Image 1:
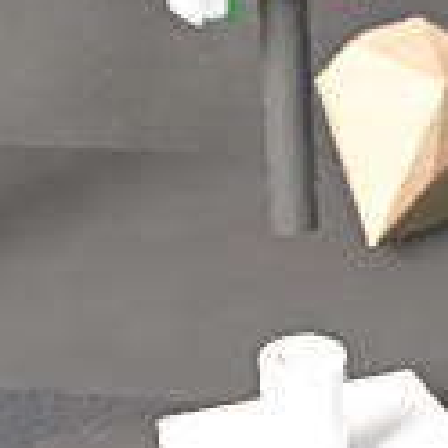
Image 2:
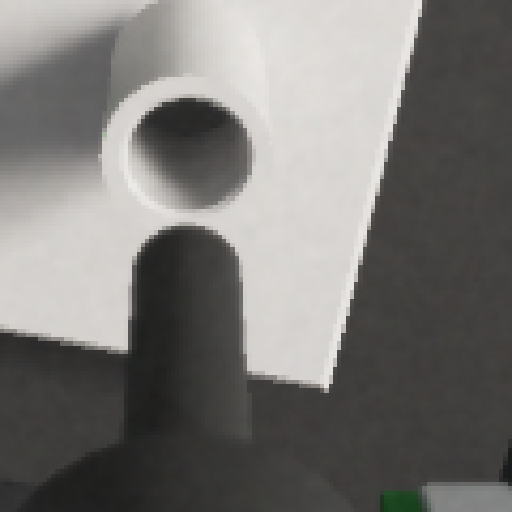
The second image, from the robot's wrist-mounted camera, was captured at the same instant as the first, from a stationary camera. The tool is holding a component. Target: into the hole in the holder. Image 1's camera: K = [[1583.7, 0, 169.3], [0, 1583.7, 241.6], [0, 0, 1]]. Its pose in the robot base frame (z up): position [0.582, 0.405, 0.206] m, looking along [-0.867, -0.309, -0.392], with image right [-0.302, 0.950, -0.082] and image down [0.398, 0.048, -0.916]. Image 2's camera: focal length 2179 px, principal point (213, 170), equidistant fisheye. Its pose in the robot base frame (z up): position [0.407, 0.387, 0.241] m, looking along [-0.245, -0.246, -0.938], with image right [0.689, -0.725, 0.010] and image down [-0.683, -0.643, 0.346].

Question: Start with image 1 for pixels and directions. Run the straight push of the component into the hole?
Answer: Yes. It's lined up and straight, so guide it straight in.
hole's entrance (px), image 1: (302, 356)
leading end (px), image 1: (295, 226)
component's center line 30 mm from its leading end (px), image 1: (285, 34)
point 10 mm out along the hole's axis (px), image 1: (299, 299)
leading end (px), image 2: (186, 275)
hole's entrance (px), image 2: (187, 157)
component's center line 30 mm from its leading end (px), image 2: (186, 502)
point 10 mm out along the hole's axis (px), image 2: (187, 206)
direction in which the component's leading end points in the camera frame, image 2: [-0.01, -0.35, 0.94]
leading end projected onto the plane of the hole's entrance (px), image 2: (187, 157)
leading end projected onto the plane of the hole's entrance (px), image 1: (302, 356)
